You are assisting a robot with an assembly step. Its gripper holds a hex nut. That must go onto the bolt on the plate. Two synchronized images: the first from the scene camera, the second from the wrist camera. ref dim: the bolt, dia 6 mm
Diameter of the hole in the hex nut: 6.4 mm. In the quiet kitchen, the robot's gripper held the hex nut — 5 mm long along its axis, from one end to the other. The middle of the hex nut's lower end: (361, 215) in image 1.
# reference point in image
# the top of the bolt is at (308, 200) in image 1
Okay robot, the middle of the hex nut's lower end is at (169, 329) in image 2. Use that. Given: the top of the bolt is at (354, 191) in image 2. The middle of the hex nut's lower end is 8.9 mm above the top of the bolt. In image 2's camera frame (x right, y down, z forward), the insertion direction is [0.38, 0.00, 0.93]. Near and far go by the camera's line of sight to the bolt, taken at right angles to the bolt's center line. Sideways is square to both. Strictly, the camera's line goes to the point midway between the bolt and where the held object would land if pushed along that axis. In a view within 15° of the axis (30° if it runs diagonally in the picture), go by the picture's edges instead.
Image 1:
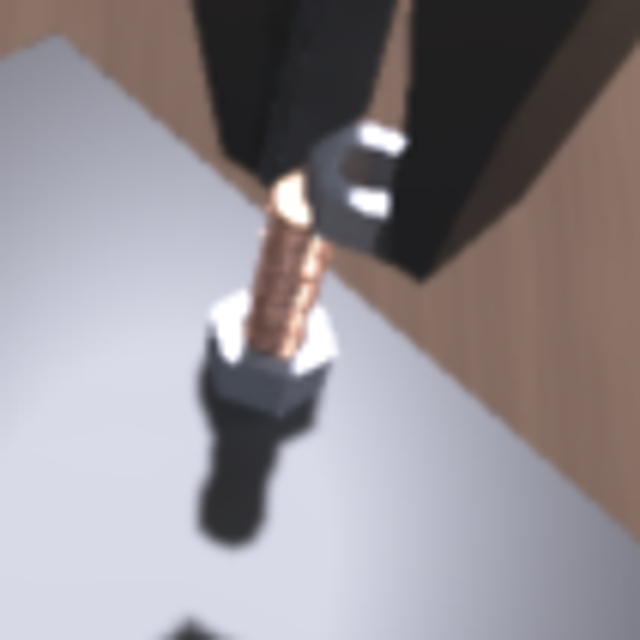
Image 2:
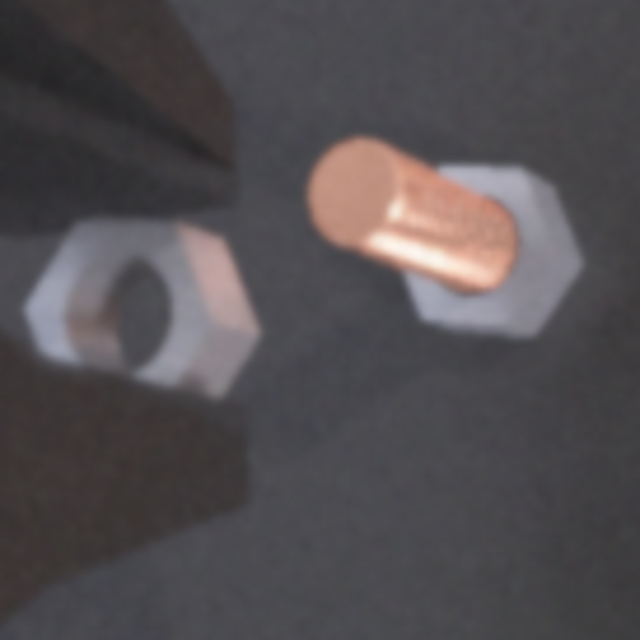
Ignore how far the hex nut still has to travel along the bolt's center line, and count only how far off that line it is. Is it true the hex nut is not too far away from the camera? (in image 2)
No
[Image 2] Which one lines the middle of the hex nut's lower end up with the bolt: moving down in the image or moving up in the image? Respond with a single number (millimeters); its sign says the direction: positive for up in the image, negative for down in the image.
10.4
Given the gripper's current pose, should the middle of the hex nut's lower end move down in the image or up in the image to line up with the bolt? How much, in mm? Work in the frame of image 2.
Up, 10.4 mm
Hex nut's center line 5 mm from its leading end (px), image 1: (374, 170)
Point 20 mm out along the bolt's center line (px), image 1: (354, 25)
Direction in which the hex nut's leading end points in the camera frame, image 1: [-0.11, 0.70, 0.70]
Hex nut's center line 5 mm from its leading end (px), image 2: (119, 315)
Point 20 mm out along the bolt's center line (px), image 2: (160, 102)
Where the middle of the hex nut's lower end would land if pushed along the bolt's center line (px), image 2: (253, 353)
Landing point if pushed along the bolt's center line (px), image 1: (340, 290)
